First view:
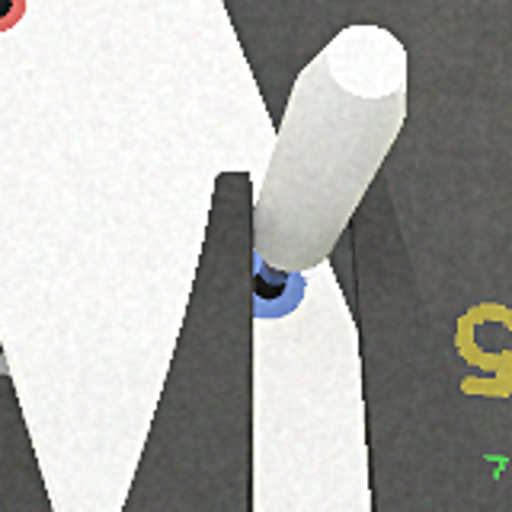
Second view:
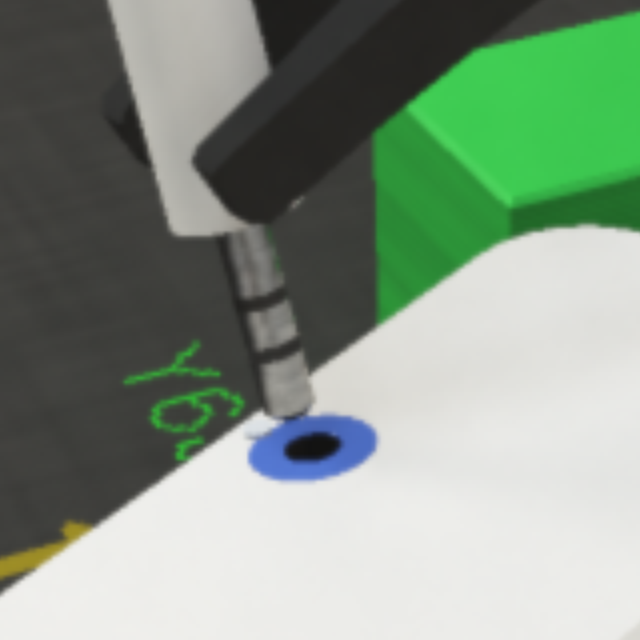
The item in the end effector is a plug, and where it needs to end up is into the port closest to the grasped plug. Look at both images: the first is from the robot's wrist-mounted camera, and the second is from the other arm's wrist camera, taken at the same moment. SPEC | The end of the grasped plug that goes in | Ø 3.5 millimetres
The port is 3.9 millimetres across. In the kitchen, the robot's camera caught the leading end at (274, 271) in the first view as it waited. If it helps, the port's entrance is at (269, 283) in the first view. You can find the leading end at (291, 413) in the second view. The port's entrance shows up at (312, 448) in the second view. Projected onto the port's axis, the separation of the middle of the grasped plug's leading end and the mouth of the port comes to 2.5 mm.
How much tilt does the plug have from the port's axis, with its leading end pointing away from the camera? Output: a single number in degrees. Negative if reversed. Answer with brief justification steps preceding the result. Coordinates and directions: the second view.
If it were straight, the plug would be seen about 62° from end-on
It's seen about 71° from end-on
Its back end leans 71 - 62 = 9° away from the camera, so its leading end points towards the camera
Final answer: -9
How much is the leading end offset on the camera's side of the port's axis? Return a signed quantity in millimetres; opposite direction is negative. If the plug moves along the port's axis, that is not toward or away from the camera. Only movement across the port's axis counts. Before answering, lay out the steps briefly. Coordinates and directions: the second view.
The second view: leading end at (291, 413), port at (312, 448)
The first view: leading end at (274, 271), port at (269, 283)
Let g be the gap along the axis, d the offset away from the second view's camera, and s the offset to the right in the second view
s ≈ -1.0 mm
In the second view it looks 2.4 mm out along the axis: 0.88 g + 0.47 d = 2.4
In the first view it looks 0.8 mm across the axis (right is positive): 0.84 d - 0.54 s = 0.8
Solving: g = 2.6 mm, d = 0.3 mm
Final answer: -0.3
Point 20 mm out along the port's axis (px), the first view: (261, 229)
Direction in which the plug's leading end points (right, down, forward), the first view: [-0.16, 0.32, 0.94]
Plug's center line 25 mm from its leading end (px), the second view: (193, 49)
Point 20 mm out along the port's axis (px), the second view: (263, 166)
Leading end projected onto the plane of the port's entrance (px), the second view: (297, 448)
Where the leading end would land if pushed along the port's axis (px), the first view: (275, 277)
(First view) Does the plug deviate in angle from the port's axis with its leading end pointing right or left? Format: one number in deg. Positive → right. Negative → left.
-10
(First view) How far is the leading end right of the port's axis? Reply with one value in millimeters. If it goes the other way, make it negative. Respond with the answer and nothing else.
0.8
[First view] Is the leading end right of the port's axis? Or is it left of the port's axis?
Right
